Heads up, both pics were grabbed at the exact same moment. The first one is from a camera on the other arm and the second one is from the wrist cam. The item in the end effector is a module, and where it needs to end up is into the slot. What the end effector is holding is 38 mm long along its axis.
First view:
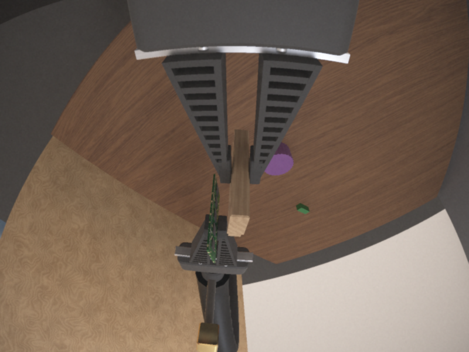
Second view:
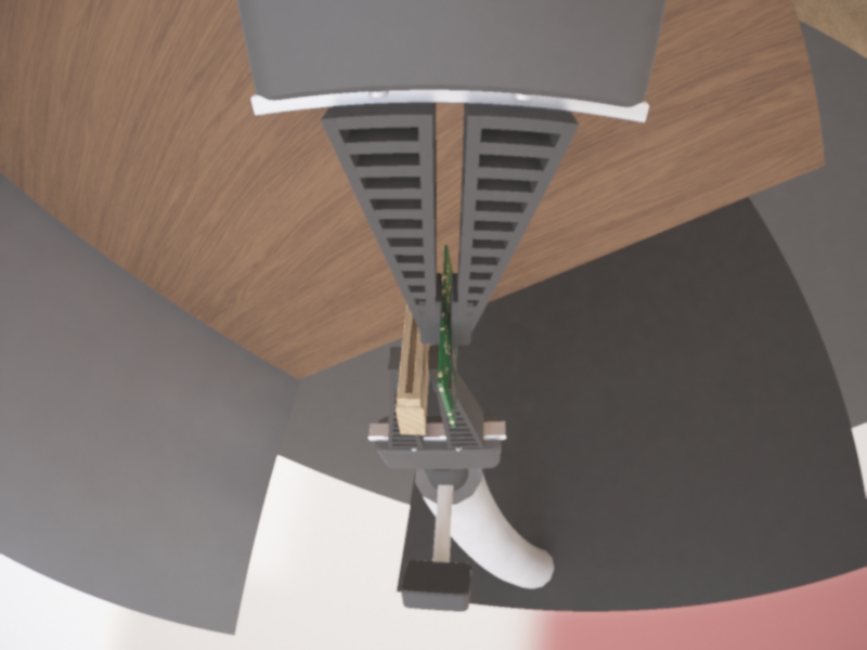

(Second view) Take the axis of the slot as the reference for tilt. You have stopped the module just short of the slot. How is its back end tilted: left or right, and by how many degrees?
Left, 9.5°
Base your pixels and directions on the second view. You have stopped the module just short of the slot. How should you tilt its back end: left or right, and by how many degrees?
Right, 9.5°
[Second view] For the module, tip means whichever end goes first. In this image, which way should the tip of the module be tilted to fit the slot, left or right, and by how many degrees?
Left, 9.5 degrees
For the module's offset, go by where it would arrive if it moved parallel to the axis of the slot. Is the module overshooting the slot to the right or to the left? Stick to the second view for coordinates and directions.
right
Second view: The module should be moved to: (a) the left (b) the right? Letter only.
a
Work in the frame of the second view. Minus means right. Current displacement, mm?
-20 mm
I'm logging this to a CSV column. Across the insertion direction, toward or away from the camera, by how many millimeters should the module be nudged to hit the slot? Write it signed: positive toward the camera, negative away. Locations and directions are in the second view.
-19
